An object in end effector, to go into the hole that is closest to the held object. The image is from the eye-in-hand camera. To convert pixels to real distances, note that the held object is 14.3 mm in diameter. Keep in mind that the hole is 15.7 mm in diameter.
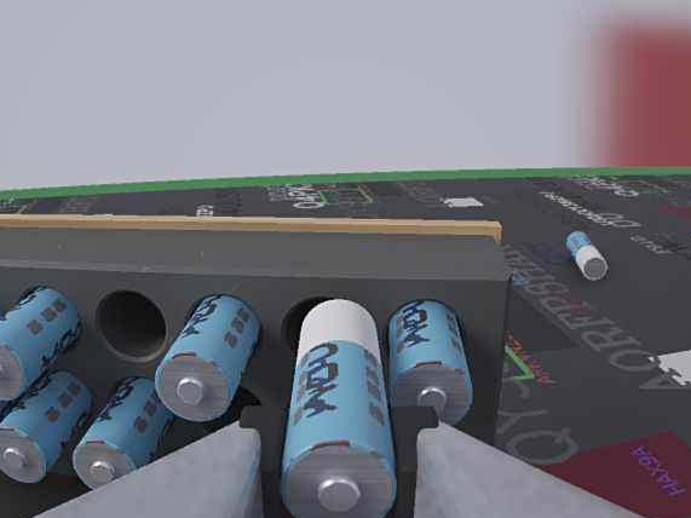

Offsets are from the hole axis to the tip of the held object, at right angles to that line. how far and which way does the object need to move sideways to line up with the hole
3 mm left
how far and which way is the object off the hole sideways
3 mm right
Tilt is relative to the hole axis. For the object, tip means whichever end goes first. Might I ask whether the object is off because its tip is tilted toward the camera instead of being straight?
No
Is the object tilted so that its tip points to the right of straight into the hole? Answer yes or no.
no
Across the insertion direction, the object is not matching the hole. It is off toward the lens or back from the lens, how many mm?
Toward the lens, 5 mm.
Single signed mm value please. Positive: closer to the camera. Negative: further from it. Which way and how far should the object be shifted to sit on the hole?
-5
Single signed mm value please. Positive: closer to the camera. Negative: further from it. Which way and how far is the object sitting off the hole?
5
